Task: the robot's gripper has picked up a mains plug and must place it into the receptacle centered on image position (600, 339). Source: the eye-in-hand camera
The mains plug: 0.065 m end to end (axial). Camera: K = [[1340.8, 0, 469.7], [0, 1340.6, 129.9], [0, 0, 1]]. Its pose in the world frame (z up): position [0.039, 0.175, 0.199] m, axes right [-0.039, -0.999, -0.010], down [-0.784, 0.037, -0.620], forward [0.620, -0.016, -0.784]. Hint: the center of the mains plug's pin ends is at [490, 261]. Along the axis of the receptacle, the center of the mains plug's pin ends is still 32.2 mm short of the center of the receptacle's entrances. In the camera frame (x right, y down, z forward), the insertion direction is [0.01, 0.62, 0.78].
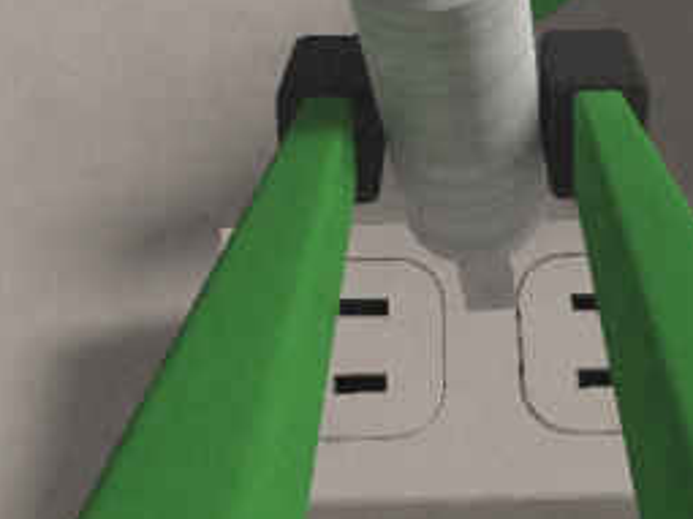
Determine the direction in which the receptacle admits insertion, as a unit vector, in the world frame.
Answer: [0.00, 0.00, -1.00]
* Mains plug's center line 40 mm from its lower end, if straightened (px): [491, 50]

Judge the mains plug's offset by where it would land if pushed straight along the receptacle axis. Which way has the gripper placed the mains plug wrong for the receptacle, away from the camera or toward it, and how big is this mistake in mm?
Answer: Toward the camera, 8.5 mm.

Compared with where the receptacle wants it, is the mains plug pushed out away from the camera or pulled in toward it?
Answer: Pulled in

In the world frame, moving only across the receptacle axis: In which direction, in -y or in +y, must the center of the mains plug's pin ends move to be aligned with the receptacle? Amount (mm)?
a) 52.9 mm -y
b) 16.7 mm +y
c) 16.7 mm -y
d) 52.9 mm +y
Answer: c

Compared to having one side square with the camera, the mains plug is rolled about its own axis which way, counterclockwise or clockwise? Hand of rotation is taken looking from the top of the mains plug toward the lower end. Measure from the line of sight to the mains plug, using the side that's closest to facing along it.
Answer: Clockwise
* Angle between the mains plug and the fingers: 57.7°

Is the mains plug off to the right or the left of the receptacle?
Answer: It's off to the left.

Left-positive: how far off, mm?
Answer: 15.7 mm

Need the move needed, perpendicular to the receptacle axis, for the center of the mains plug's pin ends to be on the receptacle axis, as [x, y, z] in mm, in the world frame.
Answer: [6.3, -16.7, 0.0]
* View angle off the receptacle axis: 29.8°
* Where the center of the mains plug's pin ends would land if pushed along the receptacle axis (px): [490, 382]

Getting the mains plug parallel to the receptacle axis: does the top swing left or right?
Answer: Right

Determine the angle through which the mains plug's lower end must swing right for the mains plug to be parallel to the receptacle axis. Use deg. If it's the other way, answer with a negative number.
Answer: -4.9

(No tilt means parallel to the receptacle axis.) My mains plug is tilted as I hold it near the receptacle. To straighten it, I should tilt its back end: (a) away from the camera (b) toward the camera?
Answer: a
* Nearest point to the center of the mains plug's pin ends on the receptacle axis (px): [617, 215]
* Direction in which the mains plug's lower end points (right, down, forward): [0.10, 0.58, 0.81]

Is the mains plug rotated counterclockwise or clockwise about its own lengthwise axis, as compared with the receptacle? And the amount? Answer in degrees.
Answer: 0.0°
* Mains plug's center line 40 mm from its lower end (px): [456, 63]
